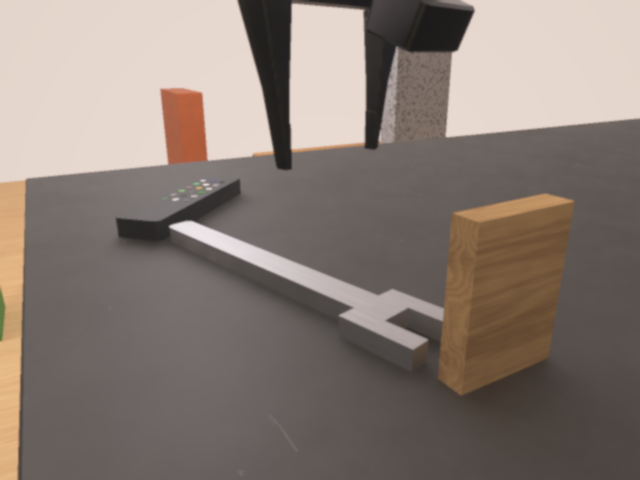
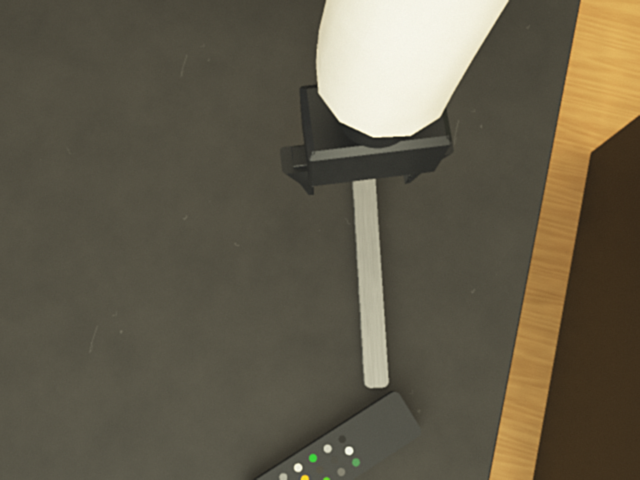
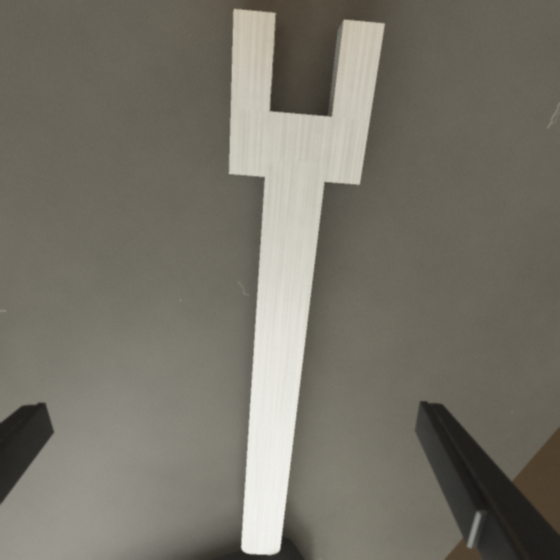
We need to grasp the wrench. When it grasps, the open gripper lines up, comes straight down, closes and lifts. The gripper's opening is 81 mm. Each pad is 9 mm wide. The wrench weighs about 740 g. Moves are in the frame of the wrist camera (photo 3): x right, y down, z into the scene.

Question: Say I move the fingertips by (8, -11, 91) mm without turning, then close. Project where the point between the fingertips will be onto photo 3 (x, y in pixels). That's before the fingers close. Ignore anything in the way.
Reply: (274, 320)

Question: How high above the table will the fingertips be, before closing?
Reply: 5 mm

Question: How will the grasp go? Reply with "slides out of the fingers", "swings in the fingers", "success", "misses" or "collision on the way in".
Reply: success

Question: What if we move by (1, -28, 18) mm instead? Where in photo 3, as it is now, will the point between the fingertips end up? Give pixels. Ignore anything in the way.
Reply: (246, 287)

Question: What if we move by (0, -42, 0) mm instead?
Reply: (234, 225)
